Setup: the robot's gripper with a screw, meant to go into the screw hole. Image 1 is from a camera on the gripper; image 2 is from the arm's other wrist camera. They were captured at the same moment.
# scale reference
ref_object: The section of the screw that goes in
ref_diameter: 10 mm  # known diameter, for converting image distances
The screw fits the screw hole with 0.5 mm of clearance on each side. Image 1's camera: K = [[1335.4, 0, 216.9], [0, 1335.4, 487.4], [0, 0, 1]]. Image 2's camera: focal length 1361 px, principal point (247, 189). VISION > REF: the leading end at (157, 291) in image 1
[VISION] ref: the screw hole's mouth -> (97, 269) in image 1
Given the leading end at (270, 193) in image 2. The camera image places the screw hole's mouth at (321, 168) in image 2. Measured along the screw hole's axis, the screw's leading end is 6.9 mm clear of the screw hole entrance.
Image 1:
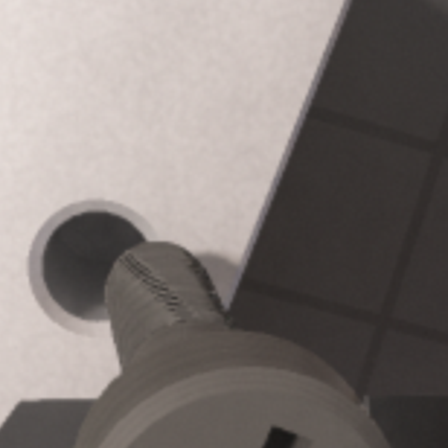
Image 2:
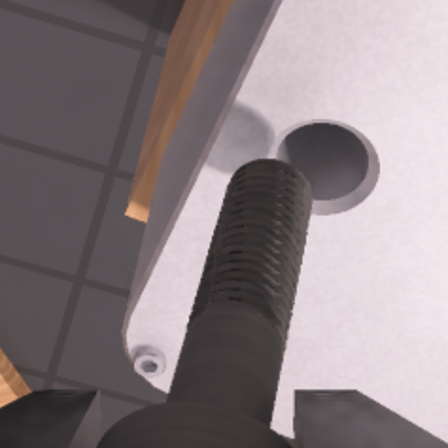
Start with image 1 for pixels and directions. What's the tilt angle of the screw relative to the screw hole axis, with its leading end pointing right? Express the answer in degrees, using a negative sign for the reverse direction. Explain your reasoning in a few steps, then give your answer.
Leading end at (157, 291)
30 mm back along its center line: (193, 393)
If it were straight, that would be at (166, 377)
The difference has a component of 26.9 px right
At about 13.77 px/mm, that's 26.9 / 13.77 = 2.0 mm
Its rear end leans asin(2.0 / 30) = 4° that way, so its leading end points left
Answer: -4
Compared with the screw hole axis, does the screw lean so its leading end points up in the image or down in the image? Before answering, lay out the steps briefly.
Leading end at (157, 291)
30 mm back along its center line: (193, 393)
If it were straight, that would be at (166, 377)
The difference has a component of 16.9 px down in the image
At about 13.29 px/mm, that's 16.9 / 13.29 = 1.3 mm
Its rear end leans asin(1.3 / 30) = 2° that way, so its leading end points up in the image
Answer: up
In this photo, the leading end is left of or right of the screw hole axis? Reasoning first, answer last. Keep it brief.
Leading end at (157, 291), screw hole at (97, 269)
Gap along the axis ≈ 6.9 mm
Pushed straight in, it lands at (155, 276)
Its miss has a component of 57.9 px right
Scale that way ≈ 10.23 px/mm
Offset = 57.9 / 10.23 = 5.7 mm
Answer: right
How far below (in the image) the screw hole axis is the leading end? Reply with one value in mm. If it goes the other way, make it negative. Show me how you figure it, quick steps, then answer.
Leading end at (157, 291), screw hole at (97, 269)
Gap along the axis ≈ 6.9 mm
Pushed straight in, it lands at (155, 276)
Its miss has a component of 7.9 px down in the image
Scale that way ≈ 10.15 px/mm
Offset = 7.9 / 10.15 = 0.8 mm
Answer: 0.8
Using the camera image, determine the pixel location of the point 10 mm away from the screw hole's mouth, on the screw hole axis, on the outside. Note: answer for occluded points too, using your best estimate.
(95, 290)
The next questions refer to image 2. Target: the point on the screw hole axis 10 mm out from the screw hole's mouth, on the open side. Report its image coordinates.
(319, 218)
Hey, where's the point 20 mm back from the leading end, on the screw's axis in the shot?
(245, 298)
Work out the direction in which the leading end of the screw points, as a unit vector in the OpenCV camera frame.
[0.14, -0.53, 0.84]
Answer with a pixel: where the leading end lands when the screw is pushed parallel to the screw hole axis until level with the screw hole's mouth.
(273, 160)
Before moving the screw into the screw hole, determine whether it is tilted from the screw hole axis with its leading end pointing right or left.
right
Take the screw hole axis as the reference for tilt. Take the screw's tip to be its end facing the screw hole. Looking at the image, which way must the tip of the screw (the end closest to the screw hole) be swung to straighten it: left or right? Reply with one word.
left
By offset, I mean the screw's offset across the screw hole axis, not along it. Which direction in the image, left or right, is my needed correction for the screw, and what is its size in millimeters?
Right, 5.7 mm
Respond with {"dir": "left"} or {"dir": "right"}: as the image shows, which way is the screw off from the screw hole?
{"dir": "left"}
